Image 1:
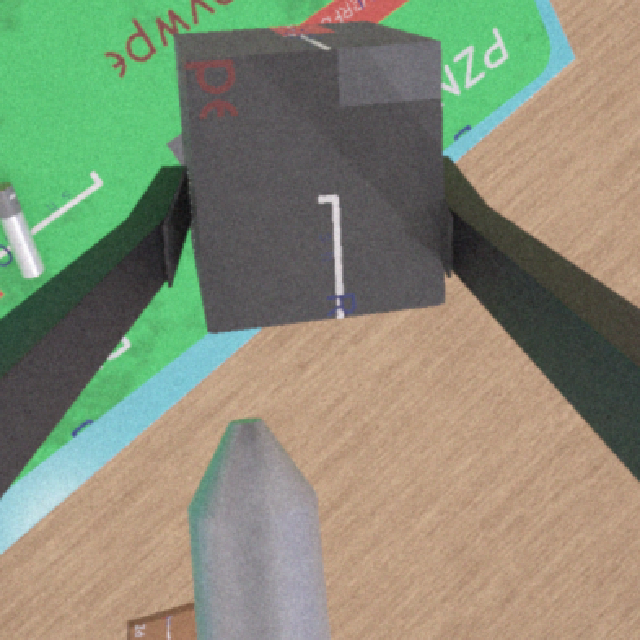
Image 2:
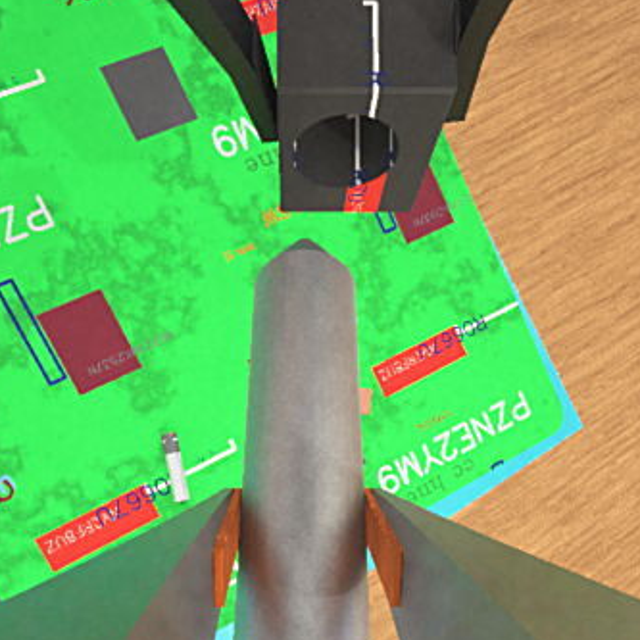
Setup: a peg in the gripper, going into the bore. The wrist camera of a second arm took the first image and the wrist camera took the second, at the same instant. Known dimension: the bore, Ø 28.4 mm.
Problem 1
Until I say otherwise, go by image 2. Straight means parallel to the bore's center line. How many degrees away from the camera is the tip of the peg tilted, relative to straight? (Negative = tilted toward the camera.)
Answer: 21°
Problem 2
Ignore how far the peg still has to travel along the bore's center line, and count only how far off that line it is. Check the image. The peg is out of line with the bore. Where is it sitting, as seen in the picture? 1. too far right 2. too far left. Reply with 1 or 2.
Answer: 2
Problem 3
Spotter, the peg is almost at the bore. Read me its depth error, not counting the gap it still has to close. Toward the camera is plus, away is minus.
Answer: +3.1 mm
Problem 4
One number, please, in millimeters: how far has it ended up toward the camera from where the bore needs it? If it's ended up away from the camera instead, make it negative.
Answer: +3.1 mm
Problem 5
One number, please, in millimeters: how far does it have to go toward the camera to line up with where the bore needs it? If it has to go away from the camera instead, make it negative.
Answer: -3.1 mm
